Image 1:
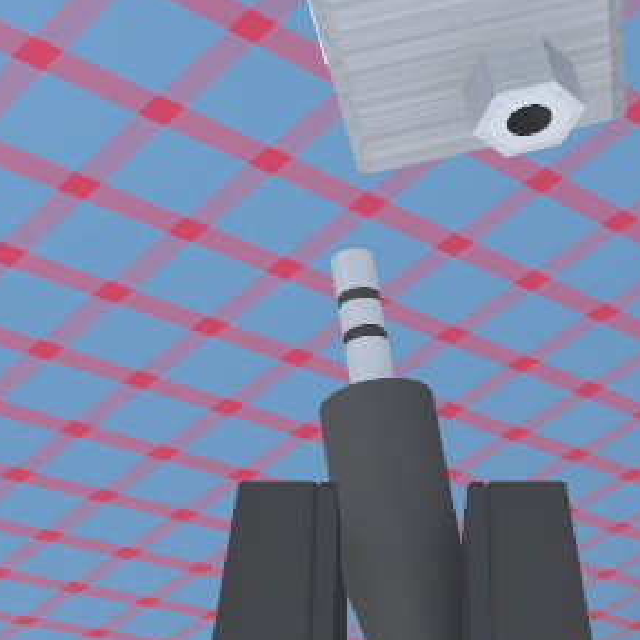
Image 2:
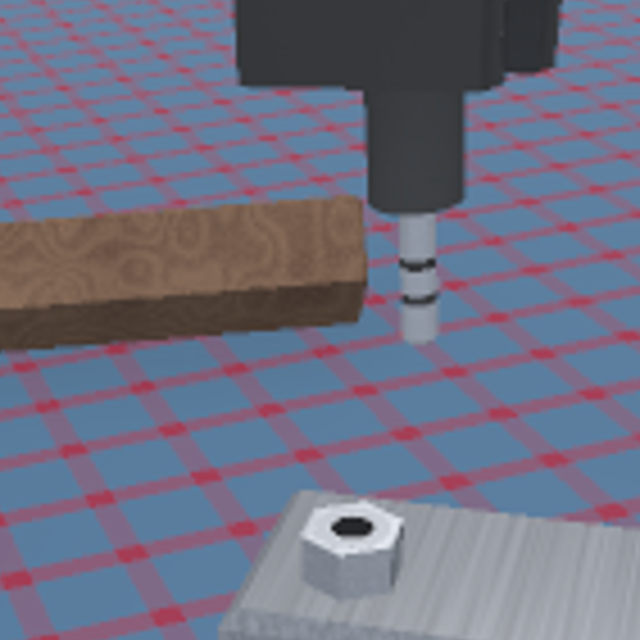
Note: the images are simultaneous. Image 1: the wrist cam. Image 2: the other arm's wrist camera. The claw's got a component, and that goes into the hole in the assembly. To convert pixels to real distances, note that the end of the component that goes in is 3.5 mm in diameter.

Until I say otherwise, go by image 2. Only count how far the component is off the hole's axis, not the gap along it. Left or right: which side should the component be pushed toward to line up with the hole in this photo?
left
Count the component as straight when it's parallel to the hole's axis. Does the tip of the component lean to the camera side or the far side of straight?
It leans to the camera side, by 2°.
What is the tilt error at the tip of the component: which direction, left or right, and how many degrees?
Right, 4°
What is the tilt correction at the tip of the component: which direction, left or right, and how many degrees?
Left, 4°
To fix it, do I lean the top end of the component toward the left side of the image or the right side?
Right side
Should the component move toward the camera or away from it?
toward
